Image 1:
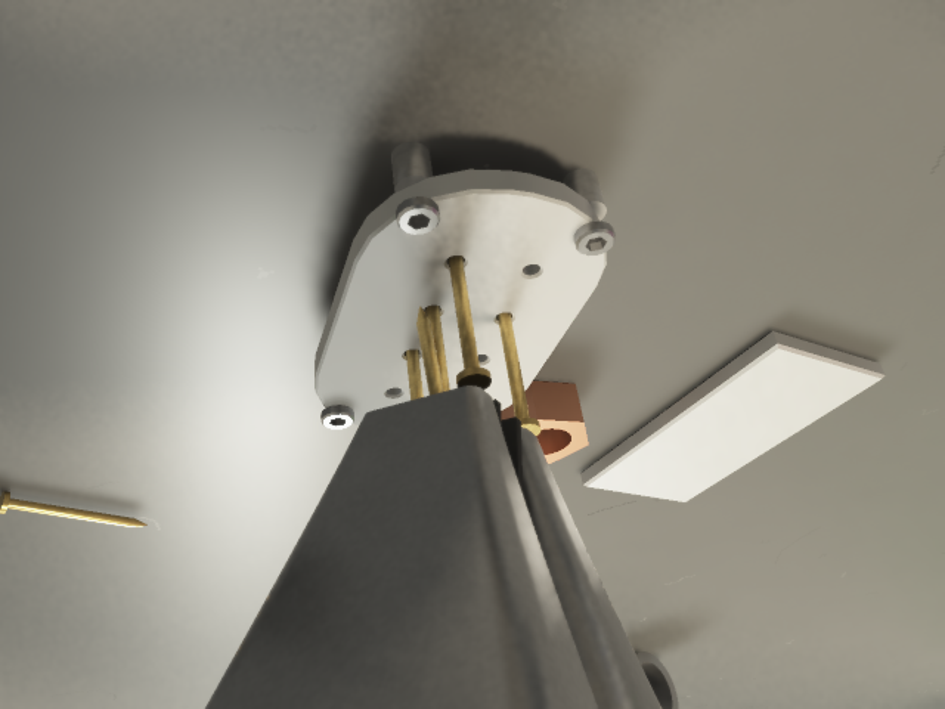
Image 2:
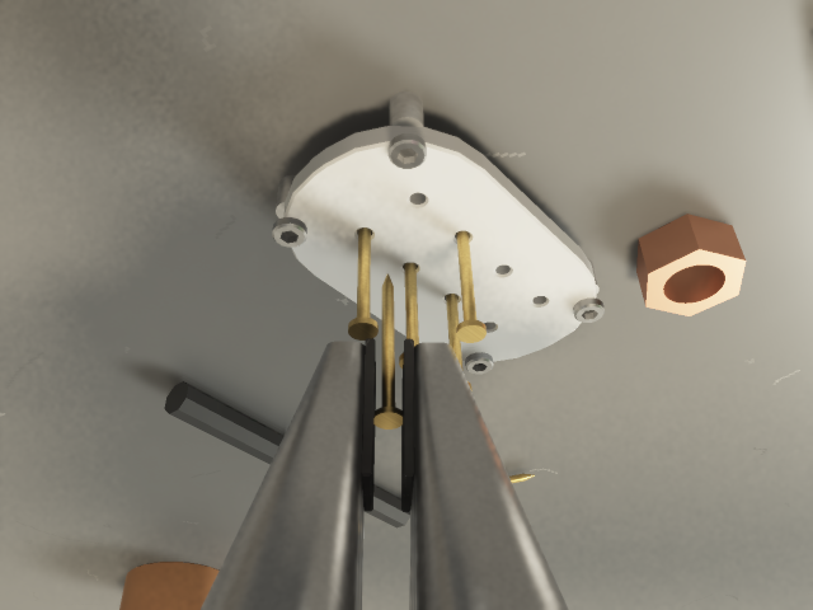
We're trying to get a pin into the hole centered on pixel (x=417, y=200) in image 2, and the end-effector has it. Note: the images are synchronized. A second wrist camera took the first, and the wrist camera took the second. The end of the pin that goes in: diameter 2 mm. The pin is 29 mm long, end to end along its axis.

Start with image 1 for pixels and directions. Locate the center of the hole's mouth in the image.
(531, 271)
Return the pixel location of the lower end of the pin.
(420, 306)
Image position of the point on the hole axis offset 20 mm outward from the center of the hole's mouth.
(557, 396)
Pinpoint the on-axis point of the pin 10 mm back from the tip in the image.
(431, 365)
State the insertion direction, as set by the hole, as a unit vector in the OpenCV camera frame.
[-0.13, -0.83, 0.55]
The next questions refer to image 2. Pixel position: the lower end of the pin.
(387, 274)
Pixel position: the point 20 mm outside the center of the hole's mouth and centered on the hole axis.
(422, 305)
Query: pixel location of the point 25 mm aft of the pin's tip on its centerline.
(388, 400)
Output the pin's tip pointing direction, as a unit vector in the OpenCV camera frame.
[-0.02, -0.74, 0.67]
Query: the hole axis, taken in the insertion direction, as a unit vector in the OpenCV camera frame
[-0.02, -0.78, 0.62]
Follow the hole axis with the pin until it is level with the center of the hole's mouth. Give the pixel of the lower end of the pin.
(387, 268)
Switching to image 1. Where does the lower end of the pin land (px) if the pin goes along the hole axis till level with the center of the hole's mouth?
(419, 299)
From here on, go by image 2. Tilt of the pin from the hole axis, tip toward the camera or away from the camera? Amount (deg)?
away, 3 deg
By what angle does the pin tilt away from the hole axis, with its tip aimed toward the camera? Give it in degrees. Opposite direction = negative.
-3
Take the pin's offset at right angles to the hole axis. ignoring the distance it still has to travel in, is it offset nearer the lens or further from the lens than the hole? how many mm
further from the lens, 15.2 mm
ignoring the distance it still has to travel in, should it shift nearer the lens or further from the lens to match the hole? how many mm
nearer the lens, 15.2 mm
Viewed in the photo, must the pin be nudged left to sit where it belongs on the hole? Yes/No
No
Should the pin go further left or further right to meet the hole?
right
